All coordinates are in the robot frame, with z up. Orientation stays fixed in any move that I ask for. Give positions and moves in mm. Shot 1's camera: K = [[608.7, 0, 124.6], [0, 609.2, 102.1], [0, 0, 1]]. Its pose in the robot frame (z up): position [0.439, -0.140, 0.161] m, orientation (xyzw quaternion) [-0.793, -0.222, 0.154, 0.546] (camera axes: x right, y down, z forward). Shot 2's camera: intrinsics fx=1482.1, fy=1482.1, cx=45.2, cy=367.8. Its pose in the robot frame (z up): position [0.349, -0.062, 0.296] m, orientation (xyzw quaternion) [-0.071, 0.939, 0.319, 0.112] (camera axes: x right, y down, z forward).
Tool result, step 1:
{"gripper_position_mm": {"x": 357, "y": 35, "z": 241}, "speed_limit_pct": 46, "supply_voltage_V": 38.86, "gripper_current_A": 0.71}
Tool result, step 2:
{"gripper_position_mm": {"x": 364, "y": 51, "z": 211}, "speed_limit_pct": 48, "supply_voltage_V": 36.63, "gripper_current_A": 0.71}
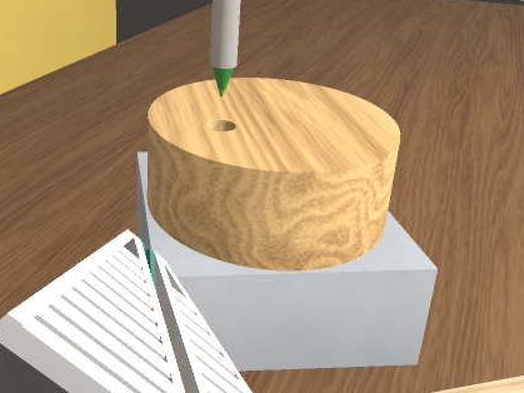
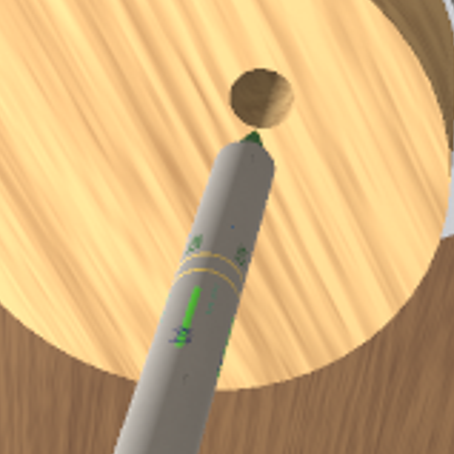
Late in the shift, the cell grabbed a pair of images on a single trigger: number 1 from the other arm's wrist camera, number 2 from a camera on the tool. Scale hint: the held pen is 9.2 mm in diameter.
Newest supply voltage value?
36.63 V
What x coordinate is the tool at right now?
364 mm
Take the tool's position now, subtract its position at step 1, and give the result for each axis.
{"x": 7, "y": 16, "z": -30}
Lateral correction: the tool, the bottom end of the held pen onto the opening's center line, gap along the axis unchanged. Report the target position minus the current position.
{"x": 1, "y": 0, "z": 0}
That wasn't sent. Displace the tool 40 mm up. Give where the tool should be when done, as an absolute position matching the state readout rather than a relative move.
{"x": 364, "y": 51, "z": 251}
